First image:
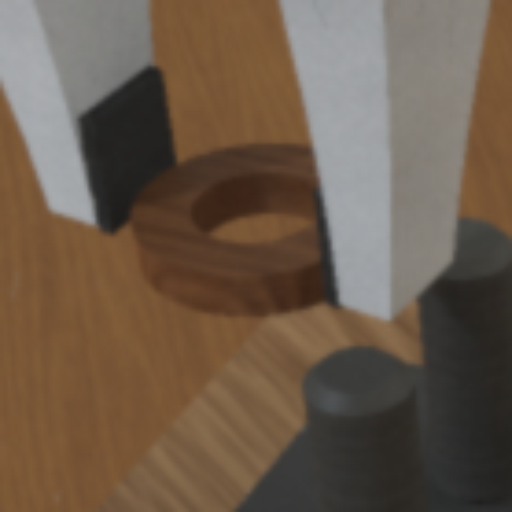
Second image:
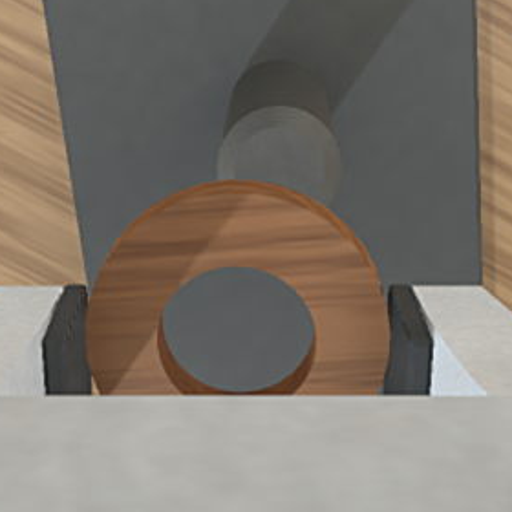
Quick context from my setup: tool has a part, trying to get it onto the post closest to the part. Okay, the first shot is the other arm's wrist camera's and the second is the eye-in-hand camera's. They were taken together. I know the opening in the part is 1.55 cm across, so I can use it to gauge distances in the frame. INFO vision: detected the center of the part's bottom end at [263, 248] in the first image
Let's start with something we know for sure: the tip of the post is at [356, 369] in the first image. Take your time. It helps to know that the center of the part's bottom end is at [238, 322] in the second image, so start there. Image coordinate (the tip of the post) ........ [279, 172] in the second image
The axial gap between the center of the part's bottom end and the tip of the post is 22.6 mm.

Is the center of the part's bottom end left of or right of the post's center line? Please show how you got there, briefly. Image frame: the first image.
Leading end at [263, 248], post at [356, 369]
Gap along the axis ≈ 22.6 mm
Pushed straight on, it lands at [287, 402]
Its miss has a component of 73.4 px left
Scale that way ≈ 7.83 px/mm
Offset = 73.4 / 7.83 = 9.4 mm
Answer: left
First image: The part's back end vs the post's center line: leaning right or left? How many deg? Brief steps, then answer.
Leading end at [263, 248]
10 mm back along its center line: [251, 173]
If it were straight, that would be at [252, 173]
The difference has a component of 0.9 px left
At about 8.64 px/mm, that's 0.9 / 8.64 = 0.1 mm
Its back end leans asin(0.1 / 10) = 1° that way, so its leading end points right
Answer: left, 1°
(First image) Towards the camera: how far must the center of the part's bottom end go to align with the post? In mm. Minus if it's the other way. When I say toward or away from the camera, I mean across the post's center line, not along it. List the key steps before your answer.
The first image: leading end at [263, 248], post at [356, 369]
The second image: leading end at [238, 322], post at [279, 172]
Let g be the gap along the axis, d the offset away from the first image's camera, and s the offset to the right in the first image
s ≈ -9.4 mm
In the first image it looks 15.3 mm out along the axis: 0.82 g + 0.57 d + 0.01 s = 15.3
In the second image it looks 14.8 mm out along the axis: 0.23 g - 0.8 d - 0.56 s = 14.8
Solving: g = 22.6 mm, d = -5.4 mm
Answer: -5.4
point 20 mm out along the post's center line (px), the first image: [339, 234]
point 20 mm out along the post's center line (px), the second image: [280, 218]
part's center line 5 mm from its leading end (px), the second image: [236, 340]
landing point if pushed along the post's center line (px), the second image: [243, 256]
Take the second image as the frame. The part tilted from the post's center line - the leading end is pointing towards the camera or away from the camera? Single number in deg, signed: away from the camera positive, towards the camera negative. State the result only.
0
